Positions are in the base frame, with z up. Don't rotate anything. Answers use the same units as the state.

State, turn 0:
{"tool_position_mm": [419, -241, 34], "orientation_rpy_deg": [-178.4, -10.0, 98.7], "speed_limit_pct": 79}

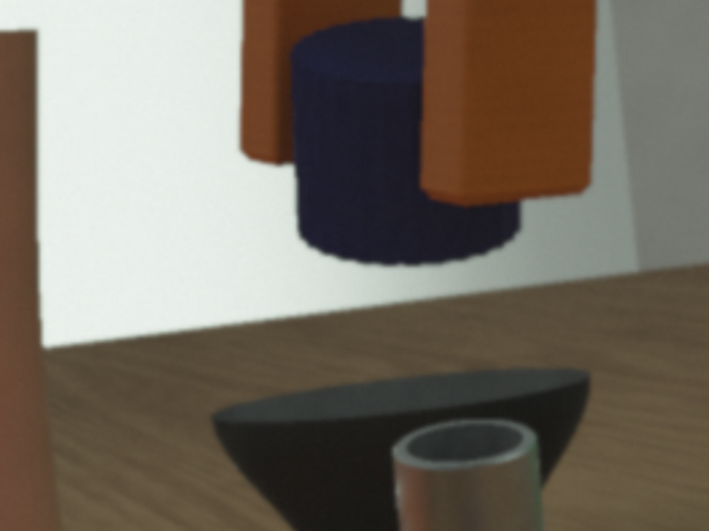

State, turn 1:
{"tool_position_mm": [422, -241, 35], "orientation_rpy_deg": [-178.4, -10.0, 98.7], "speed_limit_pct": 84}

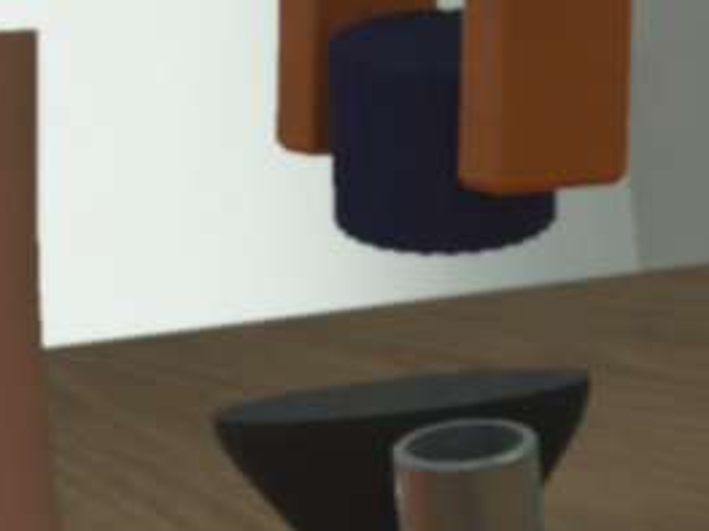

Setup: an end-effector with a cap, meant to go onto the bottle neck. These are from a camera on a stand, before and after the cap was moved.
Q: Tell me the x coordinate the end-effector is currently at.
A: 422

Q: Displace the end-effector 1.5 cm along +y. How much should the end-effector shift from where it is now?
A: [0, 15, 0]
